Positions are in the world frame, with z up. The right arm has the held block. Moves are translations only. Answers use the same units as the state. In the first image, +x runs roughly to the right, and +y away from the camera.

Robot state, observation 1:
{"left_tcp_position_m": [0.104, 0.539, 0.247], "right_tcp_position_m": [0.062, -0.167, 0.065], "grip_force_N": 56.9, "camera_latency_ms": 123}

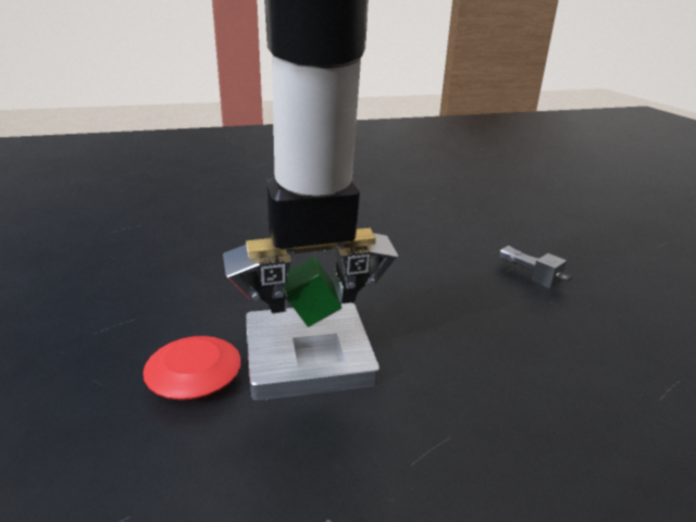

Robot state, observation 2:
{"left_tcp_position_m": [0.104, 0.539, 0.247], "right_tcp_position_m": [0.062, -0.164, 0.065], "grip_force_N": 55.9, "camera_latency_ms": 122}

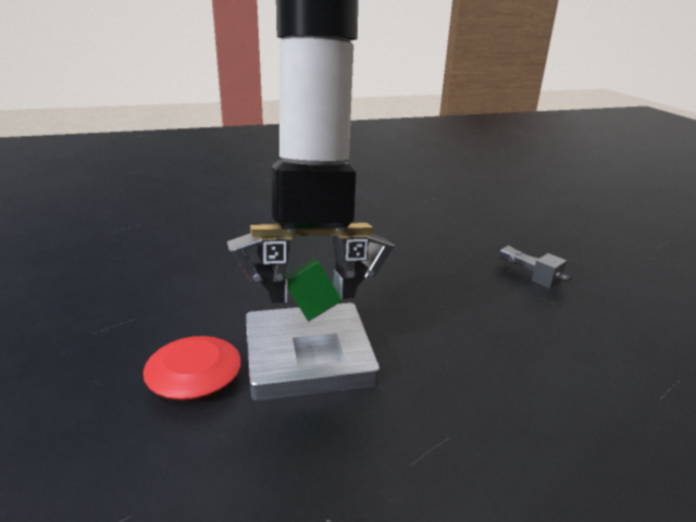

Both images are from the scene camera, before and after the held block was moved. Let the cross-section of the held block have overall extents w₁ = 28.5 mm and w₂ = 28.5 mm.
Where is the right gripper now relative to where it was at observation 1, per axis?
[0.000, 0.003, 0.000]
